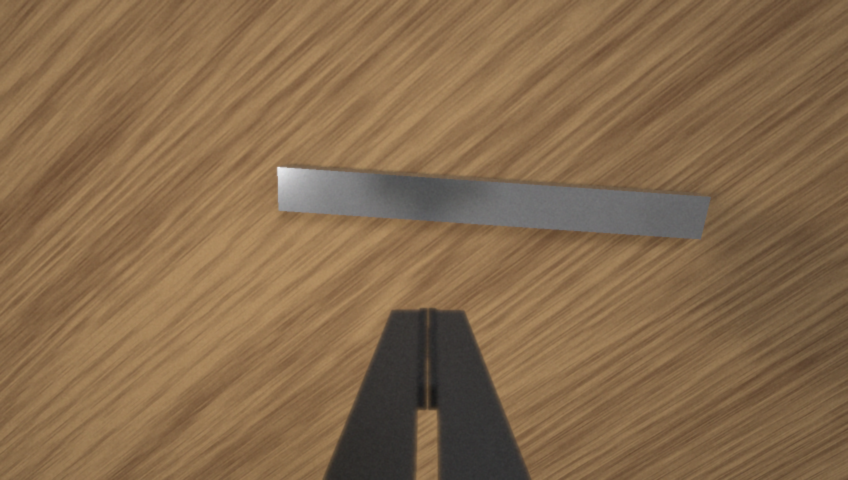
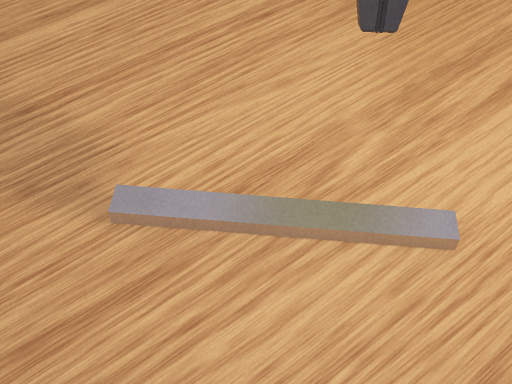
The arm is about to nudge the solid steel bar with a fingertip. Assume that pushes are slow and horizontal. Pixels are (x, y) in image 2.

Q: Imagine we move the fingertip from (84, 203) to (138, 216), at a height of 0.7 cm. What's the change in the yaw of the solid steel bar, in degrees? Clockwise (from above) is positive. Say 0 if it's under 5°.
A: 0
